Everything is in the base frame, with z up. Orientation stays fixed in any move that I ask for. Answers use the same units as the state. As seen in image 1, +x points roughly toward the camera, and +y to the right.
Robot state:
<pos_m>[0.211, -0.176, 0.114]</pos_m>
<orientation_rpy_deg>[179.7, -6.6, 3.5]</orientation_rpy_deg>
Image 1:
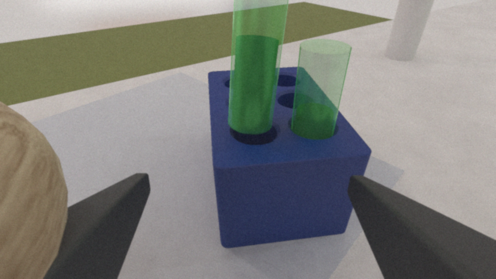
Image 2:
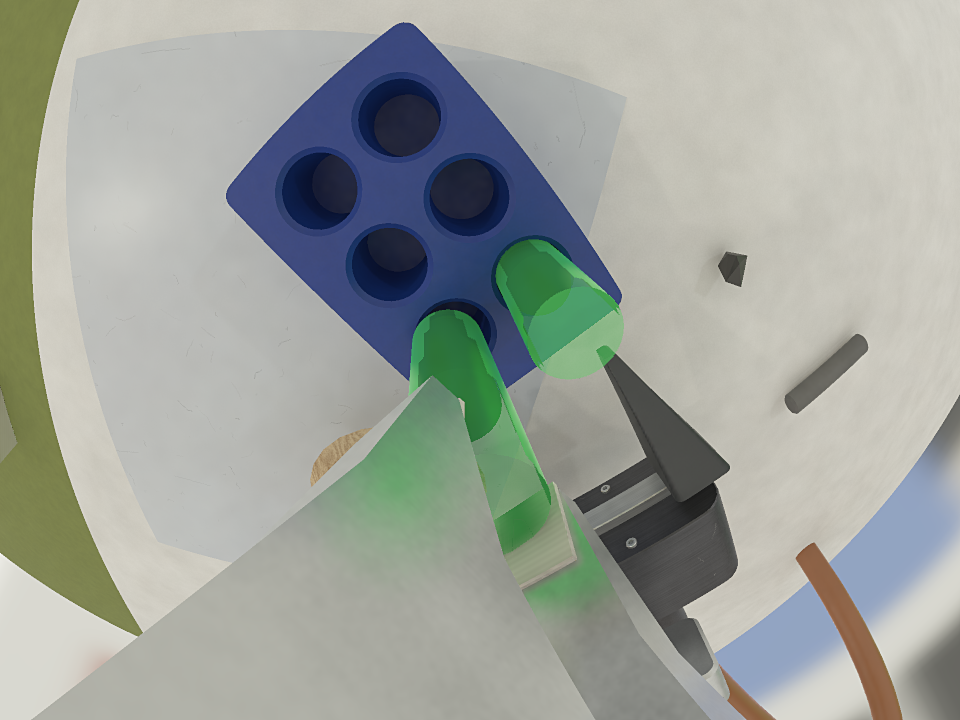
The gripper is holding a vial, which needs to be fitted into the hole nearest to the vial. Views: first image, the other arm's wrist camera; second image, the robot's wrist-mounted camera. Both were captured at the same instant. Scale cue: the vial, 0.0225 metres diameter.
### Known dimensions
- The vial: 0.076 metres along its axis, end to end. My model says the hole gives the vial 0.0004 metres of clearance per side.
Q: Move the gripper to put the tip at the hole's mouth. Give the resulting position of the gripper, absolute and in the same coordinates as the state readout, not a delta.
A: [0.212, -0.173, 0.111]

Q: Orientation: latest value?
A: [179.7, -6.6, 3.5]

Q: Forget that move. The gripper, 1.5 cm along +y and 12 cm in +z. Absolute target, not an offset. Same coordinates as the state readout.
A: [0.211, -0.161, 0.234]
